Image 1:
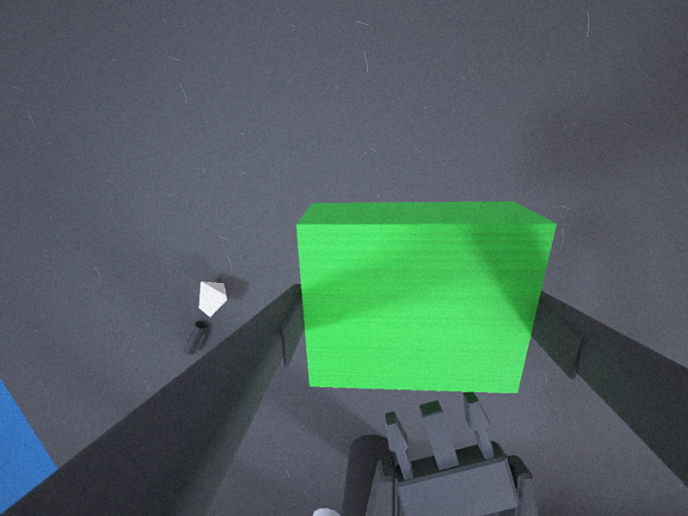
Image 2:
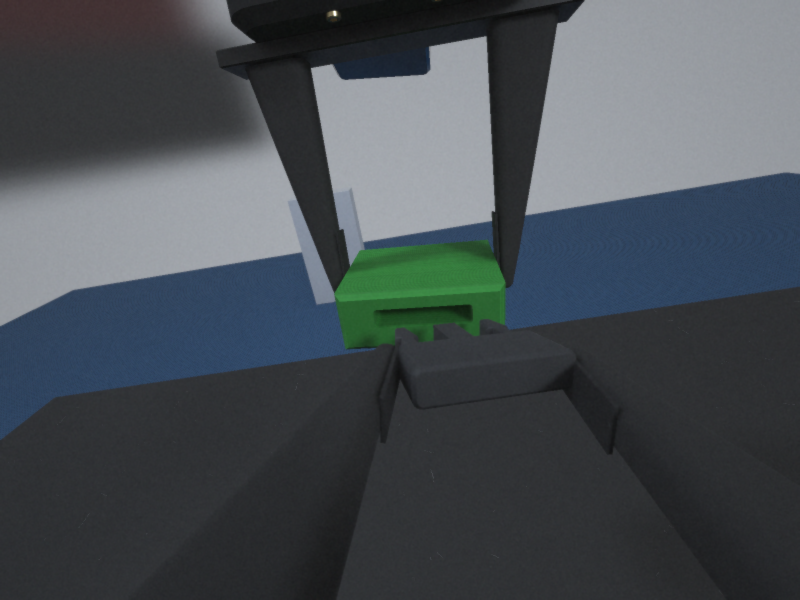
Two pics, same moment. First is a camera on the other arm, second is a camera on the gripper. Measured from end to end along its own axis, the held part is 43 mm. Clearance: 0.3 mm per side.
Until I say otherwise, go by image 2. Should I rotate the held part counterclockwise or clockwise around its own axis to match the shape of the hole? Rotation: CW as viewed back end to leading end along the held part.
Counterclockwise
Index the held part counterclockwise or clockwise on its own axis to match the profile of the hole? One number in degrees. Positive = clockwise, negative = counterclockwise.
-4.1
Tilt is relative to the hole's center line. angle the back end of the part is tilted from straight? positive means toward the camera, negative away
+16.0°
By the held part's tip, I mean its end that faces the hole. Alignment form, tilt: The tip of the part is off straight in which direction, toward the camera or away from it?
The tip is off straight by 16.0° away from the camera.
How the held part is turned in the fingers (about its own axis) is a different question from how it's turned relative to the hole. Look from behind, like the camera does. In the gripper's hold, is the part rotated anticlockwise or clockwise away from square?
It's rotated anticlockwise by 3.0 degrees.
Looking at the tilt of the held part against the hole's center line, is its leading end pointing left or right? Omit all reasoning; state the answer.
Left
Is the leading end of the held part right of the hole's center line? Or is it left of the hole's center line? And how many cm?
Right, 0.78 cm
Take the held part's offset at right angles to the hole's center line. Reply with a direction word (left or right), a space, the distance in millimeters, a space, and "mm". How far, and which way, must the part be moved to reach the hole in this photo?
left 7.8 mm
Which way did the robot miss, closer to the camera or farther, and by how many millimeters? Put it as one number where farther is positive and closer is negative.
-1.8 mm
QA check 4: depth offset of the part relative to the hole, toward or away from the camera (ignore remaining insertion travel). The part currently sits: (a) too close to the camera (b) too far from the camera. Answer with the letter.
a
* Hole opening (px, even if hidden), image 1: [410, 371]
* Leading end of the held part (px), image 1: [430, 407]
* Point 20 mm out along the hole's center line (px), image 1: [407, 413]
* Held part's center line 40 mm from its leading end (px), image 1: [459, 502]
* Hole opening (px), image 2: [422, 316]
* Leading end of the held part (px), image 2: [443, 333]
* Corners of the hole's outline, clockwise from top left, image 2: [372, 310], [472, 304], [473, 322], [375, 328]
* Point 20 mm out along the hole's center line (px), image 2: [420, 344]
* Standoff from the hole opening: 1.54 cm
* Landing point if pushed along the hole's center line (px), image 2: [443, 313]
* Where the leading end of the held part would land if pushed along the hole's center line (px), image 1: [433, 374]
